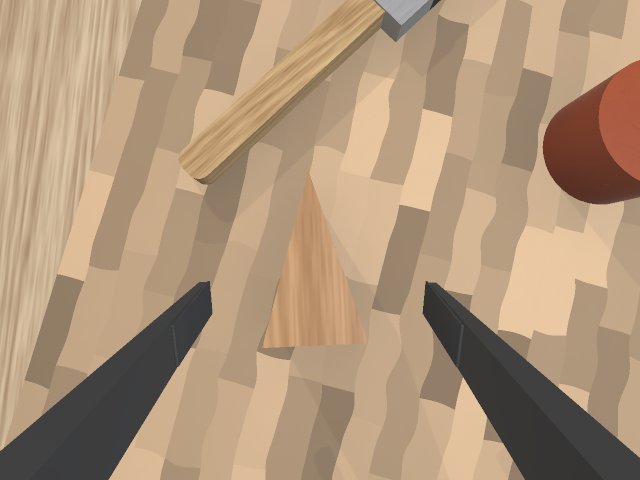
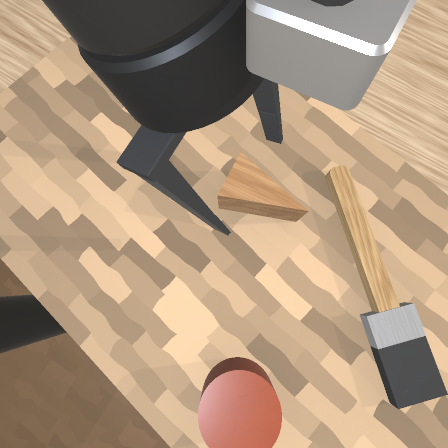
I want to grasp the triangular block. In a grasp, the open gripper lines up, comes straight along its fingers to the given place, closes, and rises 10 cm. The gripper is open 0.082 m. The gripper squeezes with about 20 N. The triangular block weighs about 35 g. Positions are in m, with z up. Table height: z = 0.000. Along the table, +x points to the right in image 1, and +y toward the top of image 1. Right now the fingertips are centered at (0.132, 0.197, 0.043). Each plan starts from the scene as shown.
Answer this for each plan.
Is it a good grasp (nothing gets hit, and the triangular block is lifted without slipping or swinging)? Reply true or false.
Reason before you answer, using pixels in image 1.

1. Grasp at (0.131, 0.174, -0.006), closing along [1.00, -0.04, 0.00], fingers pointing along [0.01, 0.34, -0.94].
Open fingertips: (237, 330) and (393, 336)
Their height above the table: -0.006 m
Way in: a finger hits the table at (396, 356).
Answer: false

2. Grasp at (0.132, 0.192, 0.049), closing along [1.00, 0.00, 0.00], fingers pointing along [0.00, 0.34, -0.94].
Open fingertips: (206, 310) and (428, 311)
Their height above the table: 0.049 m
Way in: clear.
Between the pads: nothing. They close 0.006 m short of it.
Answer: false

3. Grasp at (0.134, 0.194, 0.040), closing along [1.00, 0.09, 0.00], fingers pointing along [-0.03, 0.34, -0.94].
Open fingertips: (218, 312) and (424, 294)
Their height above the table: 0.040 m
Way in: clear.
The fingers overlap it by 0.004 m from their tips.
Width at the pads: 0.035 m
Once gripped, the pads press on it about 20° from head-on.
Weight: about 35 g
Center of mass: (313, 283)
The pads can hold that.
Answer: true

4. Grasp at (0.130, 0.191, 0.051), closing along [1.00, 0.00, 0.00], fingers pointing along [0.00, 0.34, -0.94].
Open fingertips: (199, 316) and (425, 315)
Their height above the table: 0.051 m
Way in: clear.
Between the pads: nothing. They close 0.008 m short of it.
Answer: false

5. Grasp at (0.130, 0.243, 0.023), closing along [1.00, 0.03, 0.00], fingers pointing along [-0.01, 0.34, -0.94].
Open fingertips: (223, 193) and (402, 188)
Their height above the table: 0.023 m
Way in: clear.
The fingers overlap it by 0.022 m from their tips.
Width at the pads: 0.010 m
Once gripped, the pads press on it about 20° from head-on.
Weight: about 35 g
Center of mass: (313, 283)
The pads can hold that.
Answer: true

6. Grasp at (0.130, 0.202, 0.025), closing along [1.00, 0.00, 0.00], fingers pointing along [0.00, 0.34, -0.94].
Open fingertips: (218, 283) and (405, 283)
Their height above the table: 0.025 m
Way in: clear.
The fingers overlap it by 0.019 m from their tips.
Width at the pads: 0.034 m
Once gripped, the pads press on it about 20° from head-on.
Weight: about 35 g
Center of mass: (313, 283)
The pads can hold that.
Answer: true
